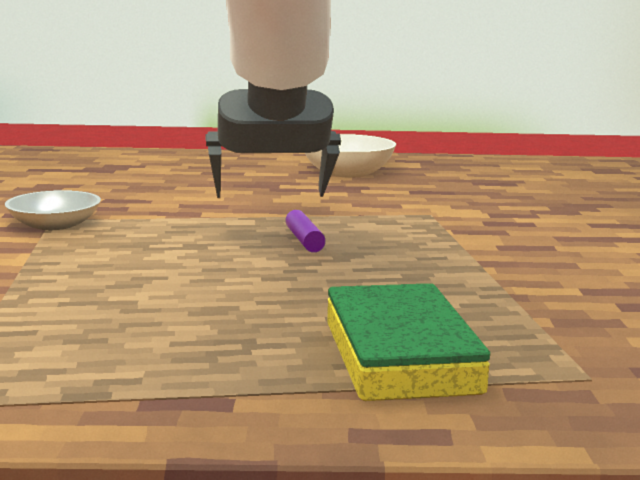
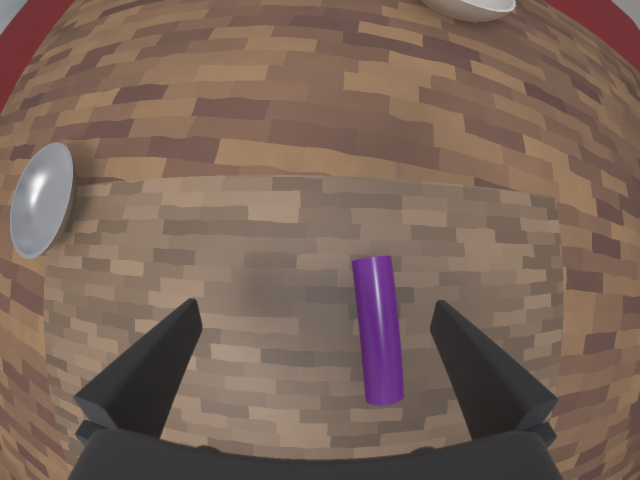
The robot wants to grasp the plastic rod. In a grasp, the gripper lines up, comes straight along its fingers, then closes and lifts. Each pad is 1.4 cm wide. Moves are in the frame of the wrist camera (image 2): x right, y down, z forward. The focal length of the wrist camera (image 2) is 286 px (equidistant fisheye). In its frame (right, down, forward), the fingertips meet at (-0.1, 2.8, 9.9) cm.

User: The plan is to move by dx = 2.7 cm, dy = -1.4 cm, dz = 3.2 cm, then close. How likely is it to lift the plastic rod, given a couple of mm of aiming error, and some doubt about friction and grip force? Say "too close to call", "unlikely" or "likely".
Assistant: too close to call

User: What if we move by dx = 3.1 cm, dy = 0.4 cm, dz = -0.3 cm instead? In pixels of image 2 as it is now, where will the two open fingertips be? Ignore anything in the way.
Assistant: (278, 329) and (501, 319)

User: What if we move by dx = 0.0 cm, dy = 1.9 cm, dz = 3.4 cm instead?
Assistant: (230, 334) and (406, 335)

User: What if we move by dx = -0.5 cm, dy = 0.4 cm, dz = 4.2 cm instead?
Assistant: (223, 301) and (392, 303)

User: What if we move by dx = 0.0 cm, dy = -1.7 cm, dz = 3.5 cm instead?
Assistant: (226, 261) and (407, 262)

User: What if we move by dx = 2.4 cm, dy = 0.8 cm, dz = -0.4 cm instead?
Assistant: (259, 340) and (488, 331)

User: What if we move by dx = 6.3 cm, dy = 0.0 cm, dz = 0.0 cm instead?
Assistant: (369, 317) and (549, 301)

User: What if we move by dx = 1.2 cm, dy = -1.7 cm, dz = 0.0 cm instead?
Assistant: (228, 269) and (463, 269)
